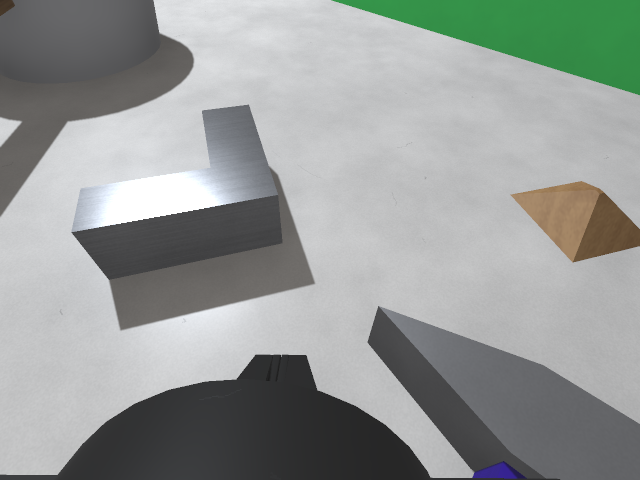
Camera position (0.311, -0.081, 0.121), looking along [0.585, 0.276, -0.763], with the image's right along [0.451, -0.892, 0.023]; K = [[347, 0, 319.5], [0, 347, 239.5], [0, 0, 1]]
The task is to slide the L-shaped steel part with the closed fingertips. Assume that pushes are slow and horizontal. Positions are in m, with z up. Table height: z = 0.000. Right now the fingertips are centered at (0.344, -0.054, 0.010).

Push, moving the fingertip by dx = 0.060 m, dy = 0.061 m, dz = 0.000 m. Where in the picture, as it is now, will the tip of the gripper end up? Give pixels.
(236, 192)

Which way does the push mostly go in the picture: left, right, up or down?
up

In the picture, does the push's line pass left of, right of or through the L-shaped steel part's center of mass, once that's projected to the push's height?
Right of it

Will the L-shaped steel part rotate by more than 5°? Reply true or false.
true

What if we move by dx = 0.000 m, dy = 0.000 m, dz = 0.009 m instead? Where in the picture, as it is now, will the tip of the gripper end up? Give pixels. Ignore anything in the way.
(279, 353)
